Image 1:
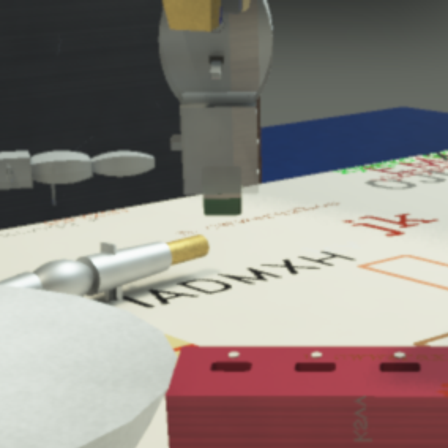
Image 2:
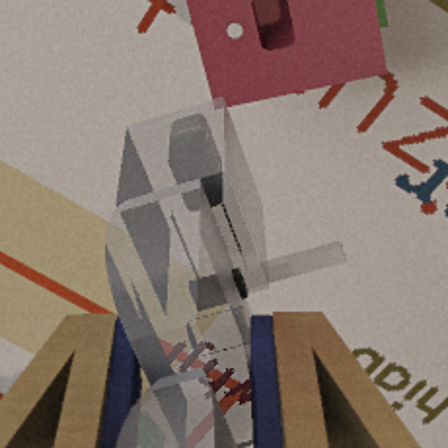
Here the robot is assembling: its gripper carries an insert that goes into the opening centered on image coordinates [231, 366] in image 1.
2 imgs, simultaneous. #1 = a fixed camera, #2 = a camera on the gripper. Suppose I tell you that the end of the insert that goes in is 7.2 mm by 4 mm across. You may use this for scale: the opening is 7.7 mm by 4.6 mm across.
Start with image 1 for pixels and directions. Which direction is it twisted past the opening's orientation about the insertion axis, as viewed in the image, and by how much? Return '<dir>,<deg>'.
counterclockwise,5

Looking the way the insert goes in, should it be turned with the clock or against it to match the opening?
With it

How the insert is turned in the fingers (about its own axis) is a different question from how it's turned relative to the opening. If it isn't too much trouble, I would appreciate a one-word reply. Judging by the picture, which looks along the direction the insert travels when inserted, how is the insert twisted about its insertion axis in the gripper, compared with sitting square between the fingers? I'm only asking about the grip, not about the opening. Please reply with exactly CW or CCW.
CCW

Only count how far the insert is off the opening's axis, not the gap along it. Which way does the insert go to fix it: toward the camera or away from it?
Toward the camera, 10 mm.

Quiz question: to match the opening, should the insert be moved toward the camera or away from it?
Toward it
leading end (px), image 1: [223, 212]
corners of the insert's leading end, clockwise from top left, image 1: [203, 209], [242, 208], [242, 215], [203, 216]
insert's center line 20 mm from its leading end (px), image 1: [218, 105]
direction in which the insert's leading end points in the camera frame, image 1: [0.01, 0.89, 0.45]
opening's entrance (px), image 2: [273, 21]
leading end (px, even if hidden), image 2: [196, 143]
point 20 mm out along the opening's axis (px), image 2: [278, 88]
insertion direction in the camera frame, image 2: [0.02, -0.55, 0.84]
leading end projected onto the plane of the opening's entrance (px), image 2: [202, 46]
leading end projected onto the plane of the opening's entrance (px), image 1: [229, 346]
